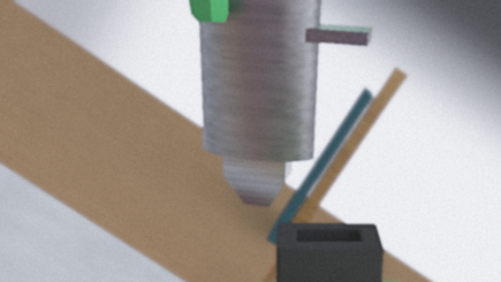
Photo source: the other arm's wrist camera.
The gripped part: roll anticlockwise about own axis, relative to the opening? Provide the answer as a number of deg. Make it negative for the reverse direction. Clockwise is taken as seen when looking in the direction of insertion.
-12

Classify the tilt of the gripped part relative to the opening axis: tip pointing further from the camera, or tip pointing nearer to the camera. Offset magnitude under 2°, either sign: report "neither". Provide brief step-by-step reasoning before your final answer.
If it were straight, the gripped part would be seen about 72° from end-on
It's seen about 66° from end-on
Its back end leans 72 - 66 = 6° nearer to the camera, so its tip points further from the camera
Final answer: Further

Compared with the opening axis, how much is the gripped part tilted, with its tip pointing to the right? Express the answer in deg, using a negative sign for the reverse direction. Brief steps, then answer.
Tip at [258, 203]
30 mm back along its center line: [258, 60]
If it were straight, that would be at [254, 57]
The difference has a component of 4.4 px to the right
At about 5.12 px/mm, that's 4.4 / 5.12 = 0.9 mm
Its back end leans asin(0.9 / 30) = 2° that way, so its tip points to the left
Final answer: -2
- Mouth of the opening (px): [328, 234]
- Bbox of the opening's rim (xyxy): [296, 228, 362, 241]
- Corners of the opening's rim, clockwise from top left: [296, 228], [359, 228], [362, 241], [296, 240]
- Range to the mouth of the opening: 15.1 cm
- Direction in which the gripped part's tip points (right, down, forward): [-0.02, 0.86, 0.52]
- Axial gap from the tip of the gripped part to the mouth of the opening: 7.1 mm
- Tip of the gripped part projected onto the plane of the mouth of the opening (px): [258, 233]
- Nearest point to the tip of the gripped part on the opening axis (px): [329, 203]
